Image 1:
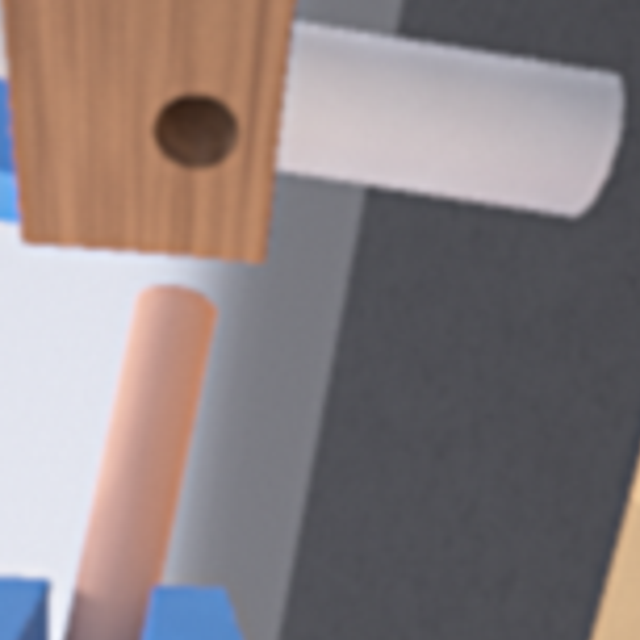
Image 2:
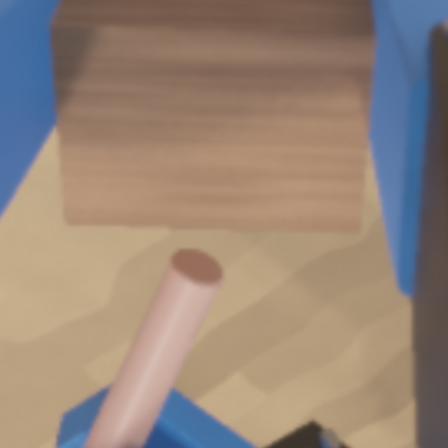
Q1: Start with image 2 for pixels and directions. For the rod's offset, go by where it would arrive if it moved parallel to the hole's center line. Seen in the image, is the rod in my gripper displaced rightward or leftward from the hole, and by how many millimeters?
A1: Leftward, 3.1 mm
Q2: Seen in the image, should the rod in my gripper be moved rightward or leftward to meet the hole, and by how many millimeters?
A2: Rightward, 3.1 mm
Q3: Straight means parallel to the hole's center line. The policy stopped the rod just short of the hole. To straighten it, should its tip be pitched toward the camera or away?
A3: Its tip should be pitched toward the camera.
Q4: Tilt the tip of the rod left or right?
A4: Left
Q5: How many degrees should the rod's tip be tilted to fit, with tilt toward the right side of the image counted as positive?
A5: -22°
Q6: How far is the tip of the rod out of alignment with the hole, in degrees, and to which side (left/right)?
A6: 22 degrees, right
